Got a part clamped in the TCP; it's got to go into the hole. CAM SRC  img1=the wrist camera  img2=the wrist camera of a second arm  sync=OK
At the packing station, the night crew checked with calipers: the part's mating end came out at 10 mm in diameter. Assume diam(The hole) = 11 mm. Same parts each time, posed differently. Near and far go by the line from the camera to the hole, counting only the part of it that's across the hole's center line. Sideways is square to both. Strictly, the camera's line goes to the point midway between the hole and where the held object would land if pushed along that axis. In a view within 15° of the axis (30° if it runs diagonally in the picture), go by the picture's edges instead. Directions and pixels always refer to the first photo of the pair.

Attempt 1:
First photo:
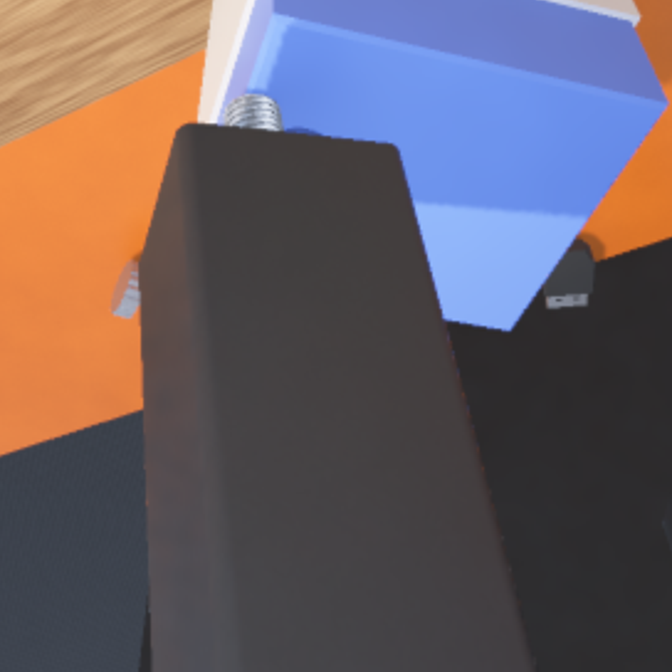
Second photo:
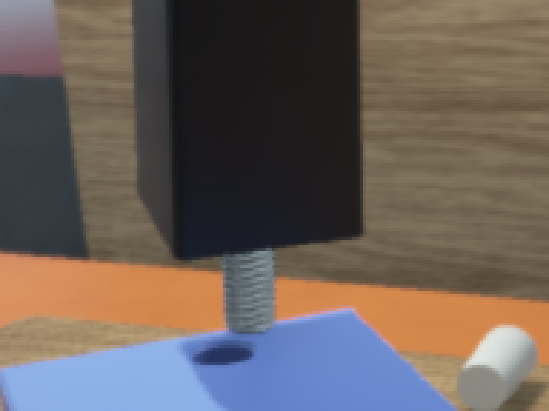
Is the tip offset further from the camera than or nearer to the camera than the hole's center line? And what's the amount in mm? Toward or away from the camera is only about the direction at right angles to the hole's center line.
10.1 mm nearer
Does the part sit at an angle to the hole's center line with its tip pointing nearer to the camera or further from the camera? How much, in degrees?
0 degrees

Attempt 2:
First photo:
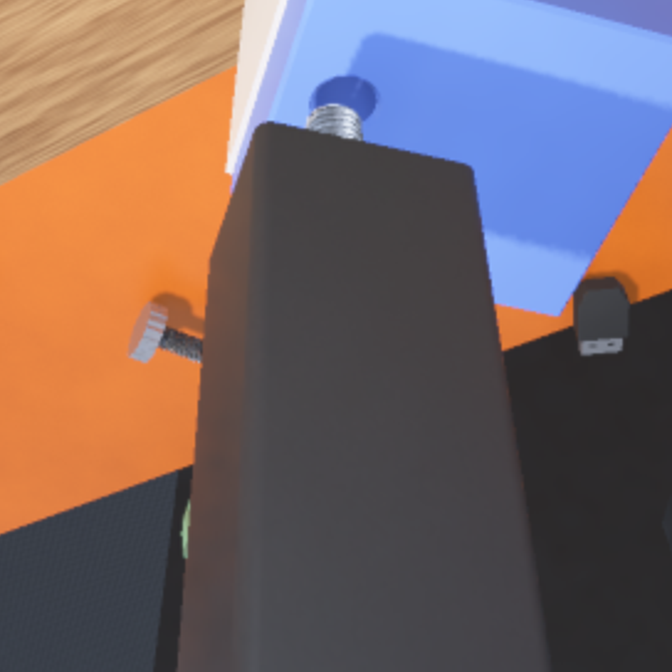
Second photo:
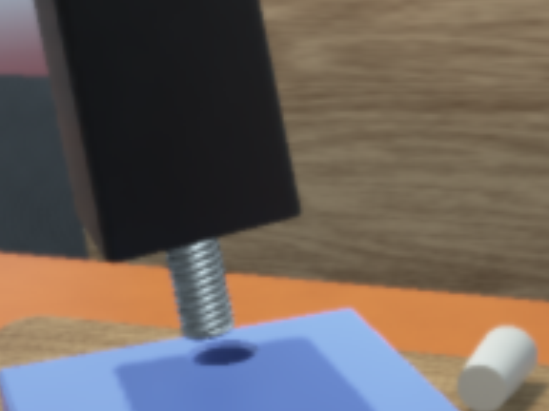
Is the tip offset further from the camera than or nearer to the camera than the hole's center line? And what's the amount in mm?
1.0 mm further
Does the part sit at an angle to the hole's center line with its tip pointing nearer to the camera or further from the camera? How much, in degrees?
5 degrees nearer

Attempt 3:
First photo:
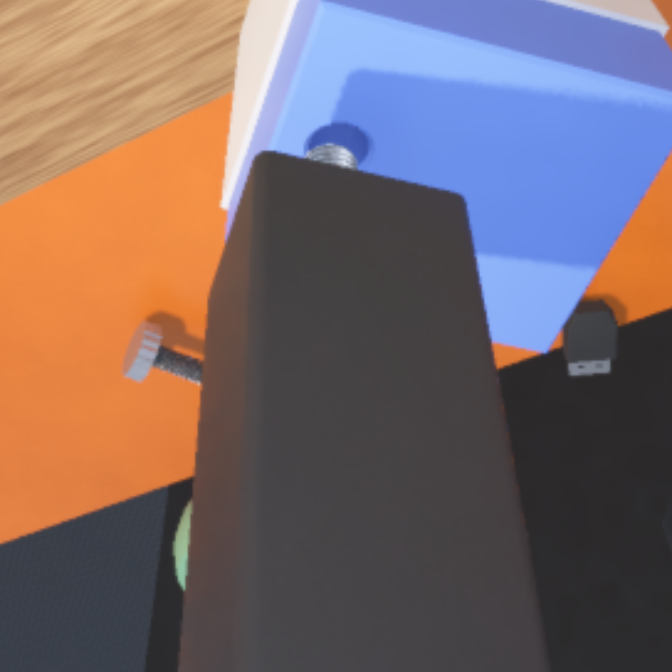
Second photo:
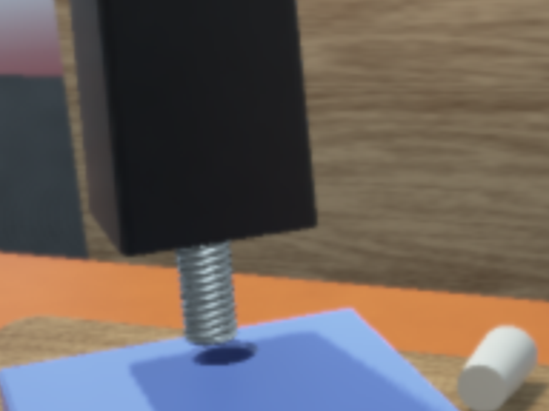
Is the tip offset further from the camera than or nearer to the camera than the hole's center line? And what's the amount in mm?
0.9 mm further
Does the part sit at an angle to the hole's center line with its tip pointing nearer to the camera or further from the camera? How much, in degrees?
1 degree further

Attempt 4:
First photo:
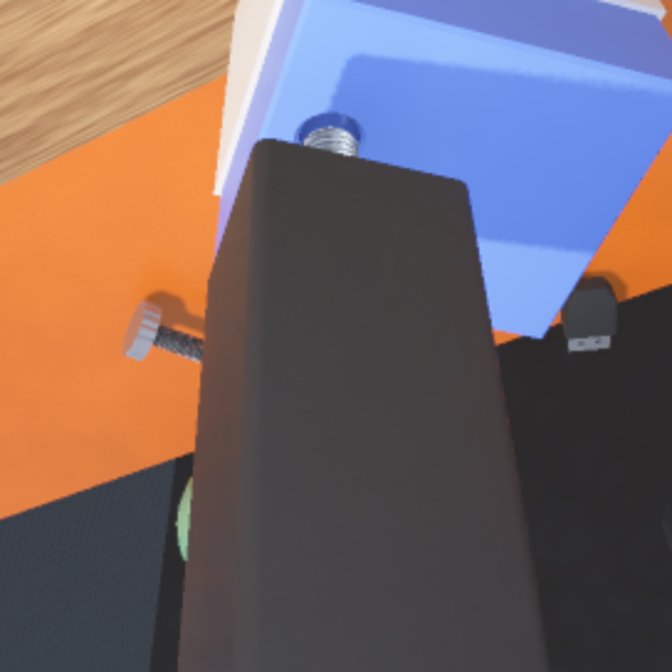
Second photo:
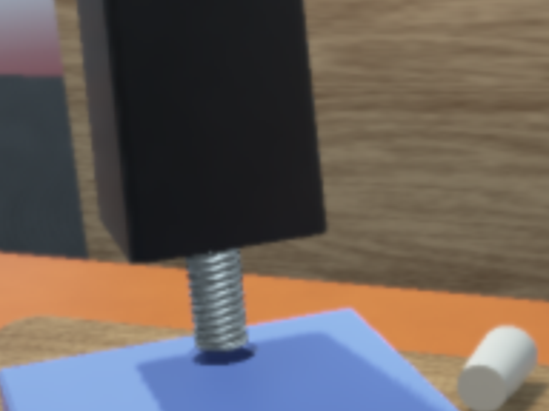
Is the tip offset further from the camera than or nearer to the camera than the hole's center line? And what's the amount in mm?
0.0 mm
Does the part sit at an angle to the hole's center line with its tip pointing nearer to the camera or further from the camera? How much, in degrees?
0 degrees

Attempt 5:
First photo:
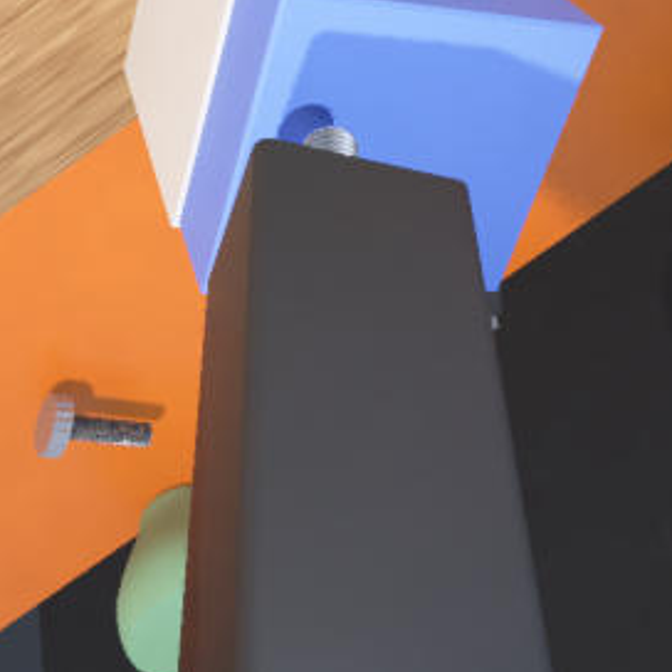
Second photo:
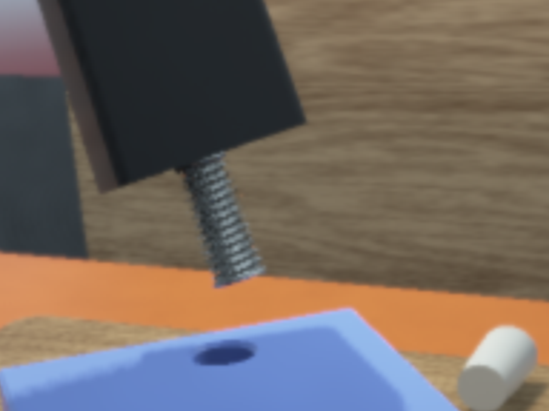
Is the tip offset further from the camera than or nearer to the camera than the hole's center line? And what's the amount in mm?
4.4 mm nearer
